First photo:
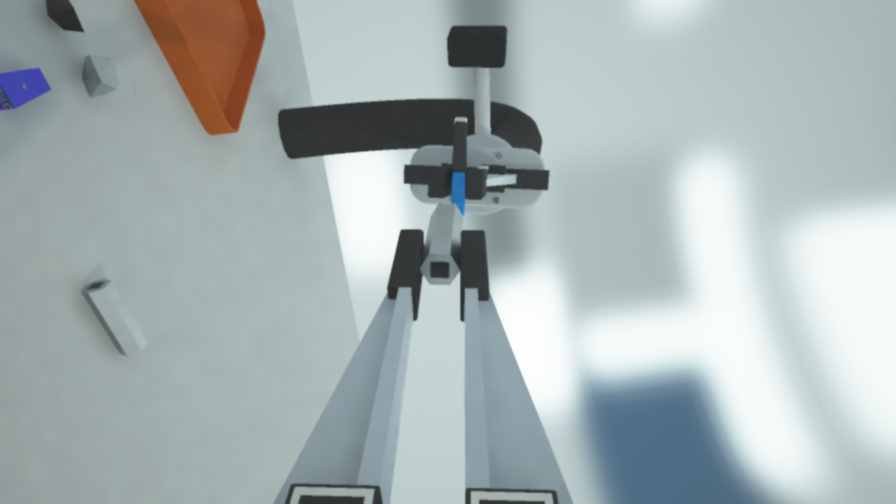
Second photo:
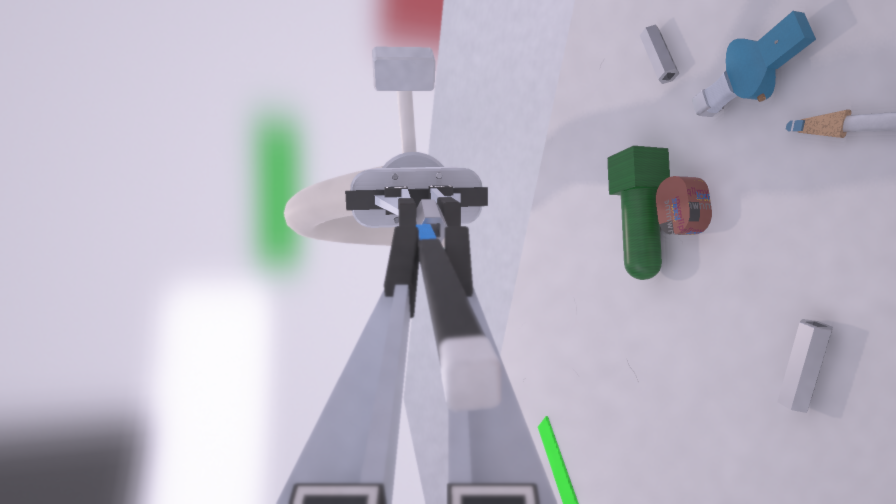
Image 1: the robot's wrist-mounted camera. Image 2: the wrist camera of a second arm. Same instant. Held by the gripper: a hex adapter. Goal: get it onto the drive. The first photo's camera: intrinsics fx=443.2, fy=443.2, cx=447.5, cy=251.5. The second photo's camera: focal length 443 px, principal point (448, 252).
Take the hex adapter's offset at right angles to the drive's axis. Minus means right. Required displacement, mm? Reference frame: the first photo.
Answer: -5 mm
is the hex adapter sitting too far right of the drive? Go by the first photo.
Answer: no
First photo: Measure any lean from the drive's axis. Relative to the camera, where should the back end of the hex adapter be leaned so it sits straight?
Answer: Away from the camera
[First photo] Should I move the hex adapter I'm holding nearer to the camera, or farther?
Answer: I should move it nearer.
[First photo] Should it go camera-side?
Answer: Yes.
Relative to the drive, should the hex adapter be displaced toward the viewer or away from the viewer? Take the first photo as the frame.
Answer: Toward the viewer
